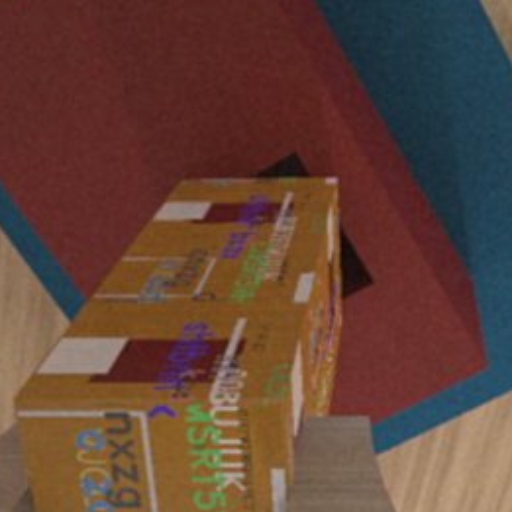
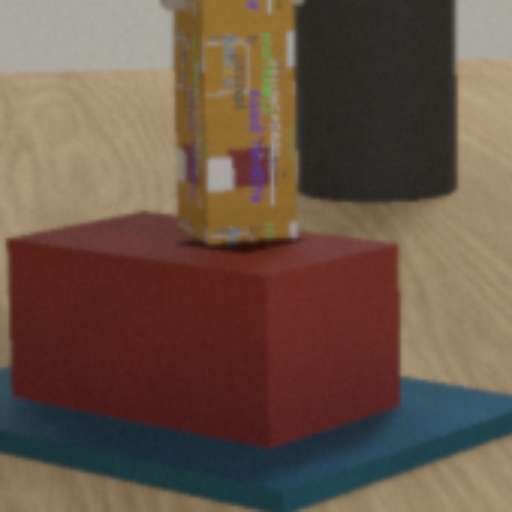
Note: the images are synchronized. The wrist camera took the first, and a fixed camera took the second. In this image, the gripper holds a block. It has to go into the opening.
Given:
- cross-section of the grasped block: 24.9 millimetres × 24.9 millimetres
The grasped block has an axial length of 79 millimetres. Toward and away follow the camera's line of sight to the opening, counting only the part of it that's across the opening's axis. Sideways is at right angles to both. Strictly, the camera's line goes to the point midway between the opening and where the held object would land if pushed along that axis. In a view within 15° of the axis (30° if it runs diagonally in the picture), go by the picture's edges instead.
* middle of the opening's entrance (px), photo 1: (270, 255)
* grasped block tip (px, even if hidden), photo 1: (264, 251)
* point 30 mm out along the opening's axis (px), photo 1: (245, 323)
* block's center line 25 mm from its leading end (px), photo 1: (242, 307)
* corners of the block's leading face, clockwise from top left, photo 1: (185, 181), (334, 179), (339, 318), (198, 319)
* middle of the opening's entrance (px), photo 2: (240, 241)
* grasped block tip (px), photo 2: (236, 233)
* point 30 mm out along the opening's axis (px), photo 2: (238, 131)
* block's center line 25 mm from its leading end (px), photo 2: (234, 141)
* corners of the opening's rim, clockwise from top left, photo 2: (172, 244), (236, 230), (308, 239), (245, 254)
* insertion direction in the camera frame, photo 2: [0.02, 0.99, 0.14]
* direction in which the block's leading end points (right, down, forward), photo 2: [0.02, 0.99, 0.14]
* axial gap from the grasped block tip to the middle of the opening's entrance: 2 mm
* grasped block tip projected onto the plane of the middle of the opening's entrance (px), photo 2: (236, 241)
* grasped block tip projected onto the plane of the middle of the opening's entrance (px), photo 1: (265, 247)
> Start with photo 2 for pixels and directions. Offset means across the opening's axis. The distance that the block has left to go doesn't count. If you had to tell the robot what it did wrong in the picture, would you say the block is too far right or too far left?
I'd say it's too far left.
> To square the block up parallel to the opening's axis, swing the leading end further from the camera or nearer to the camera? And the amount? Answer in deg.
0.0 deg
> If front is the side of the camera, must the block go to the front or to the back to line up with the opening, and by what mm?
To the front, 1 mm.
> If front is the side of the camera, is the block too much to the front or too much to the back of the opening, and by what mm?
Too much to the back, 1 mm.
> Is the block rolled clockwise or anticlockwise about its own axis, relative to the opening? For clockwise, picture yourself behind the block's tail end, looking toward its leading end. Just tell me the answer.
clockwise
